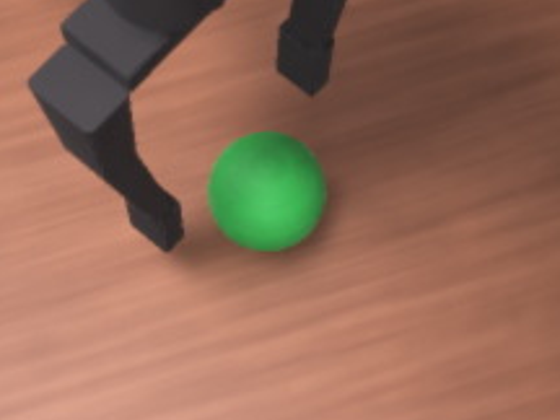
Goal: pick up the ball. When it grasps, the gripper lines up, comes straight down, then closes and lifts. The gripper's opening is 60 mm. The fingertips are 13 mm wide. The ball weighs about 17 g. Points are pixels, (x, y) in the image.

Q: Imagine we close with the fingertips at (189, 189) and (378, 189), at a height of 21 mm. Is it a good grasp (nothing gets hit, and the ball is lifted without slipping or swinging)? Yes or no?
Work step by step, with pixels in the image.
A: Way in: clear.
The fingers overlap it by 16 mm from their tips.
Width at the pads: 36 mm
Once gripped, the pads press on it about 10° from head-on.
Weight: about 17 g
Center of mass: (266, 192), 1 mm horizontally from the middle of where it's gripped
The pads can hold that.
Answer: Yes
